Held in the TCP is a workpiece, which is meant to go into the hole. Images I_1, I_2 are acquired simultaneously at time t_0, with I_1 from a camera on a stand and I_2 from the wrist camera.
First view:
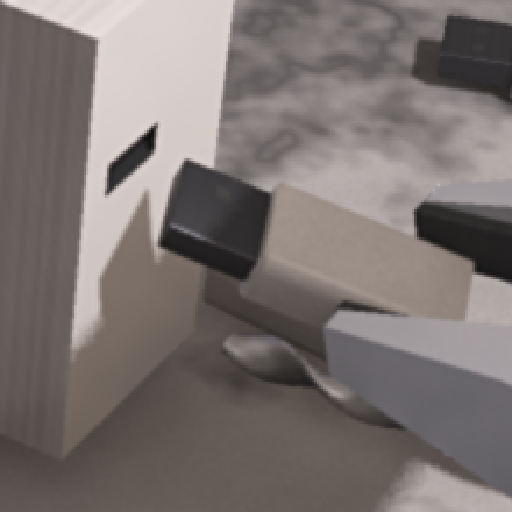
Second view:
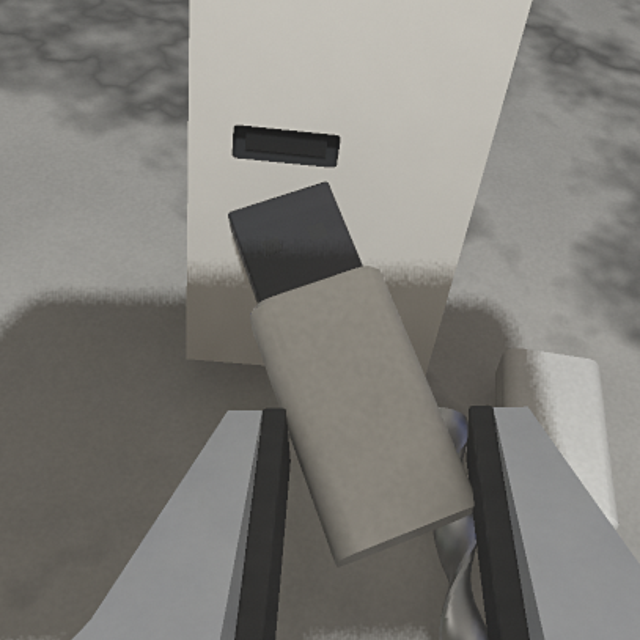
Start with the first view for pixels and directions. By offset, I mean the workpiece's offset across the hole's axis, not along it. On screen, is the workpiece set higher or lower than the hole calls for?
lower
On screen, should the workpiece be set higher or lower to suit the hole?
higher
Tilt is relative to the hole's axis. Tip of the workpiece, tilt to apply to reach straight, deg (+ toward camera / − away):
-31.0°
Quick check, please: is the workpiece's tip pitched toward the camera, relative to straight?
Yes
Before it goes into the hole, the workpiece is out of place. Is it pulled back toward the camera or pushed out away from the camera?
Pushed out
